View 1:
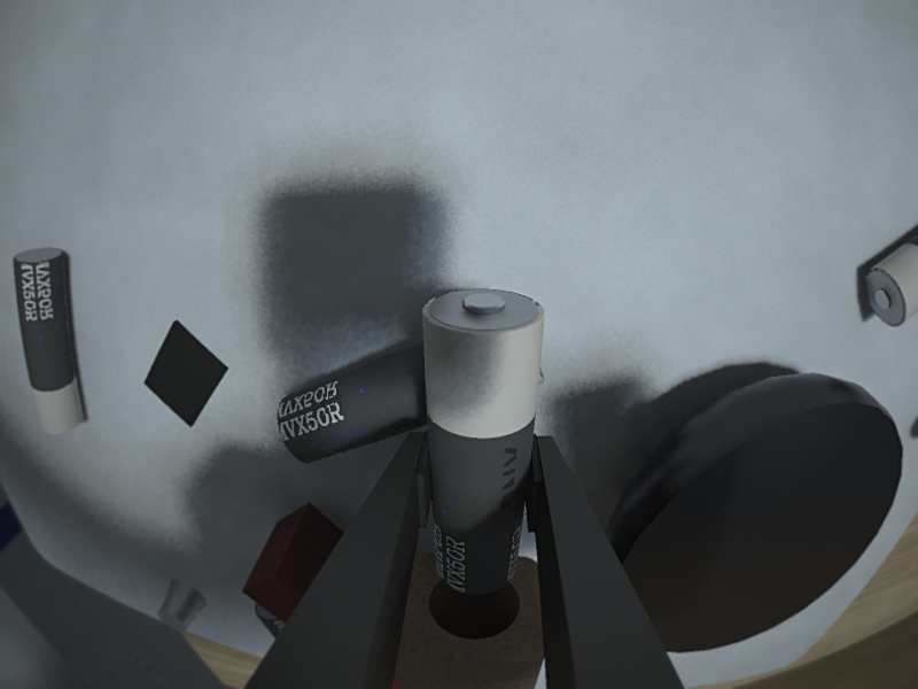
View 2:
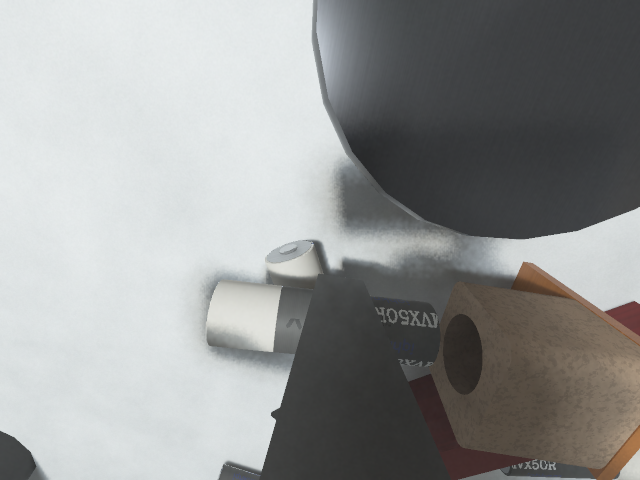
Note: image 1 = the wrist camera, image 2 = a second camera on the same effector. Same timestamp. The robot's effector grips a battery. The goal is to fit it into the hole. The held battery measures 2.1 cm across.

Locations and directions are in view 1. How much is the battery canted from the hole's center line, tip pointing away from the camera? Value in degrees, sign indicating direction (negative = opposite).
+4.3
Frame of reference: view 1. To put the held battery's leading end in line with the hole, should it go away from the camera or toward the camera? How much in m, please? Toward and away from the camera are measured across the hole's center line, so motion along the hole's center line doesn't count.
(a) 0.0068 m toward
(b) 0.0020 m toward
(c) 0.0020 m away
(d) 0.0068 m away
a
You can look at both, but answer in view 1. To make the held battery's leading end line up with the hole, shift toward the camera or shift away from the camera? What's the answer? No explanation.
toward
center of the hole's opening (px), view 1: (474, 602)
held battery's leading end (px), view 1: (476, 562)
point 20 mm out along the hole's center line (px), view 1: (476, 554)
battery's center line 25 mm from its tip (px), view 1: (478, 496)
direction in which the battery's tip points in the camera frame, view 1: [0.00, 0.90, 0.44]
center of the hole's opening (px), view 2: (460, 352)
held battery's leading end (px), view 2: (425, 333)
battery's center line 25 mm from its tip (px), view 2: (353, 325)
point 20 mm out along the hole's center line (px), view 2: (398, 342)
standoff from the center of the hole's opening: 0.0091 m
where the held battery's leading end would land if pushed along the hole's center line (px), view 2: (452, 337)
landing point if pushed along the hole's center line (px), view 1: (475, 582)
